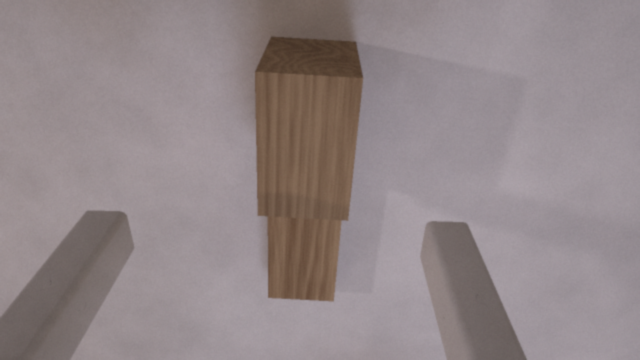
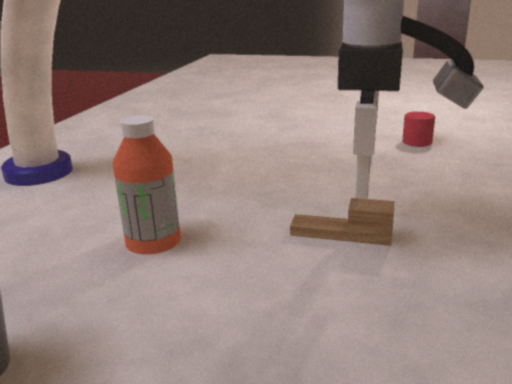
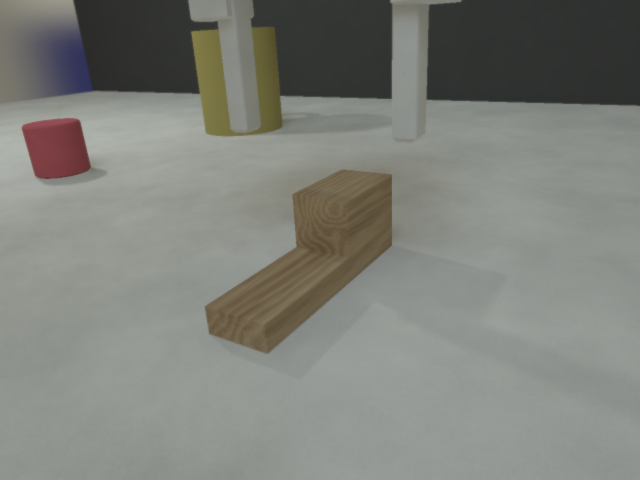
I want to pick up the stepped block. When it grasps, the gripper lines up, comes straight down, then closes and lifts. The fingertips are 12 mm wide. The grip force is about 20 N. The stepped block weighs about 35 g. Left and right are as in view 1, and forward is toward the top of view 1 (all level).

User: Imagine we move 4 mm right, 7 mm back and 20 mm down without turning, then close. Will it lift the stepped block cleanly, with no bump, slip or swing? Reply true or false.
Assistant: false

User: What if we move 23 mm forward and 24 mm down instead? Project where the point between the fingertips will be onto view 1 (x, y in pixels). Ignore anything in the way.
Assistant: (282, 101)

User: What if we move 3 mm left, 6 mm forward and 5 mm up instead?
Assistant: (259, 223)

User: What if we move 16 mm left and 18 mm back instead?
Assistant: (216, 288)

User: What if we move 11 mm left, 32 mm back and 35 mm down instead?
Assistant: (259, 244)

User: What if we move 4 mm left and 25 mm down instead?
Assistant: (271, 178)

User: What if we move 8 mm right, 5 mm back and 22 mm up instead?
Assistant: (309, 319)

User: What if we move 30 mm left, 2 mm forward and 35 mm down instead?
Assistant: (187, 155)

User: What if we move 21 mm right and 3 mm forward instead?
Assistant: (365, 223)
